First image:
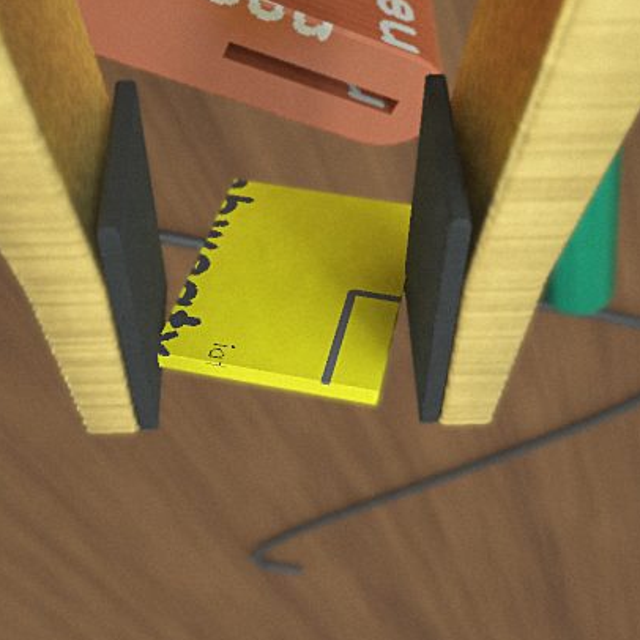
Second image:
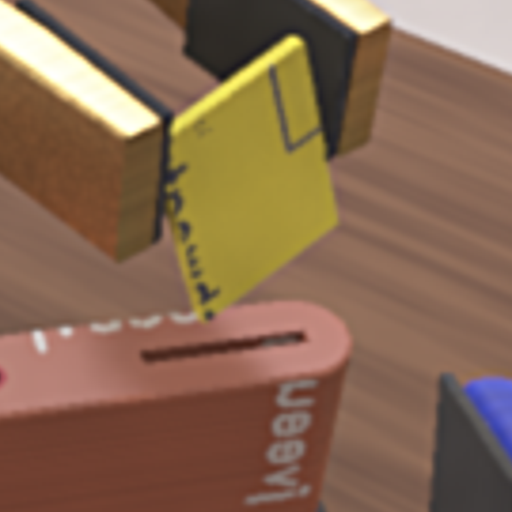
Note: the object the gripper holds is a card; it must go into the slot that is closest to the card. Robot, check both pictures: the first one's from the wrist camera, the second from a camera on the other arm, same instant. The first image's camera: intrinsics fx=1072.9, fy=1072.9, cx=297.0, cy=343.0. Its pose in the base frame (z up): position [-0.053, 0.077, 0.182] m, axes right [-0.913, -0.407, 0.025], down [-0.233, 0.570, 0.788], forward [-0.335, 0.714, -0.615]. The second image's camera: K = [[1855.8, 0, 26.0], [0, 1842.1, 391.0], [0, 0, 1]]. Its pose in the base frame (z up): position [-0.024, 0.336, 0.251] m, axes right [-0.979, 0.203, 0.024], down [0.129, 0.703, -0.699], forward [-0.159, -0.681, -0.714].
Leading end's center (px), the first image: (327, 198)
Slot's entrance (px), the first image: (312, 79)
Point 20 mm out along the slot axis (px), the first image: (318, 185)
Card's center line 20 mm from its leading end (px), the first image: (290, 303)
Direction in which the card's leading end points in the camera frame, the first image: [0.23, -0.68, 0.69]
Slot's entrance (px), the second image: (224, 346)
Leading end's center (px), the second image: (267, 270)
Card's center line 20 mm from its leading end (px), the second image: (241, 162)
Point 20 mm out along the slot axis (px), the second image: (239, 241)
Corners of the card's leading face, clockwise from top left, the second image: (195, 317), (328, 217), (338, 223), (205, 324)
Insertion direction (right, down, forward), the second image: [-0.02, 0.70, 0.71]
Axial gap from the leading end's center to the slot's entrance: 17.5 mm
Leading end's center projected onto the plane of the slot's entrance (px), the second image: (253, 361)
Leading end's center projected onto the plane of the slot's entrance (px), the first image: (322, 107)
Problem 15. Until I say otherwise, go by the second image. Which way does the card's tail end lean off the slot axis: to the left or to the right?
Left
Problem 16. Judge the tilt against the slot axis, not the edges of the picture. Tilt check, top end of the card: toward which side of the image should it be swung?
Right
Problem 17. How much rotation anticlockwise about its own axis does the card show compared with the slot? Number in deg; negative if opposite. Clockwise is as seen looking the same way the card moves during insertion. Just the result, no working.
24
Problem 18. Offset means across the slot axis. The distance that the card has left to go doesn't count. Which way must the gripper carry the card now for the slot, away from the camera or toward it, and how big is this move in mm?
Away from the camera, 2.3 mm.
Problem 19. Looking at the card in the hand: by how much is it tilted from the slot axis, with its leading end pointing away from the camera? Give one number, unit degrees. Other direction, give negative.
6
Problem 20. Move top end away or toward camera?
away
